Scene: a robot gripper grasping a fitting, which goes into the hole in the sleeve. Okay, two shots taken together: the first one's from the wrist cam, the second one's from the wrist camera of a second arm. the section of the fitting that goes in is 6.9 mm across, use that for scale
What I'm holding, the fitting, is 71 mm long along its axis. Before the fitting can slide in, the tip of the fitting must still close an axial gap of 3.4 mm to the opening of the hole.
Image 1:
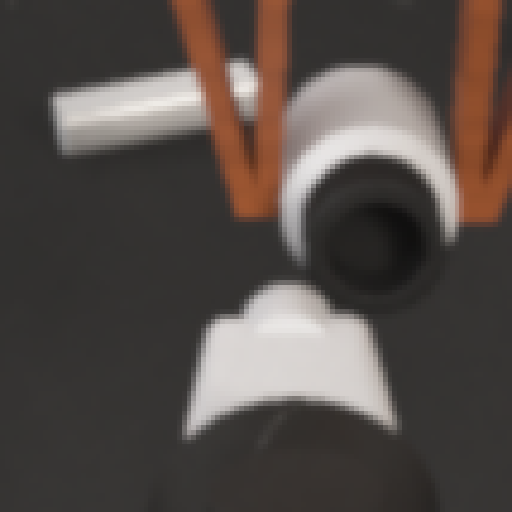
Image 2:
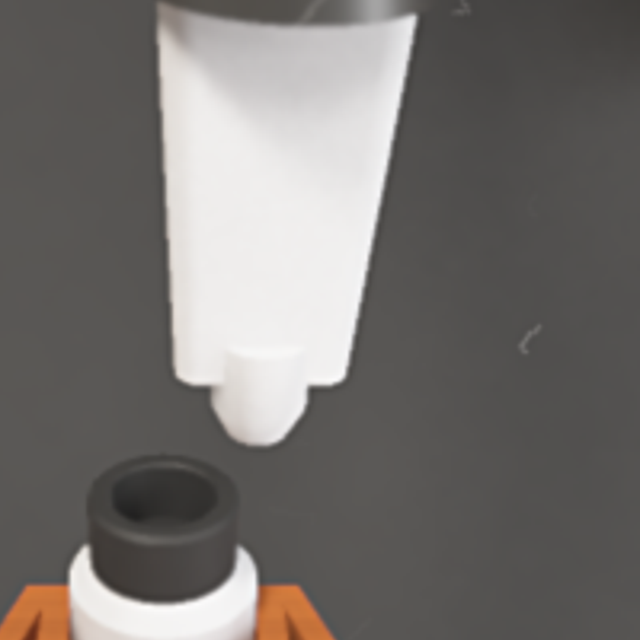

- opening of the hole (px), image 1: (376, 250)
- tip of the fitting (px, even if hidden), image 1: (287, 312)
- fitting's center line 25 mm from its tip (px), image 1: (292, 471)
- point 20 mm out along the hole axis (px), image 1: (395, 369)
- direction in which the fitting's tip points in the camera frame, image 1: [-0.04, -0.49, 0.87]
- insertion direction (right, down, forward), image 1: [-0.05, -0.51, 0.86]
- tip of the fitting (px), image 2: (255, 428)
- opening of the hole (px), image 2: (163, 493)
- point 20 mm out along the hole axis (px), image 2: (165, 244)
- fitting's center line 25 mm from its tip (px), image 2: (280, 101)
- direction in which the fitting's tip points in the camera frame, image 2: [-0.03, 0.81, 0.59]
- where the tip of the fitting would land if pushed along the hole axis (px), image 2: (253, 465)
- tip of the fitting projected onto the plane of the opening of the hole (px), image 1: (286, 294)
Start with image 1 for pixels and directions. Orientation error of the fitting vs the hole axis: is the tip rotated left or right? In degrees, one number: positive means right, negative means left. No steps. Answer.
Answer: 1
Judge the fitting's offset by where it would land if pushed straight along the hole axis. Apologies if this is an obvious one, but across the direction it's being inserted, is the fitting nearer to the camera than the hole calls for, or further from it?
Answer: further
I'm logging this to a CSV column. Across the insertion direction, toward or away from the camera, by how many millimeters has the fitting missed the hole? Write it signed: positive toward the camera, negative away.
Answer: -2.8
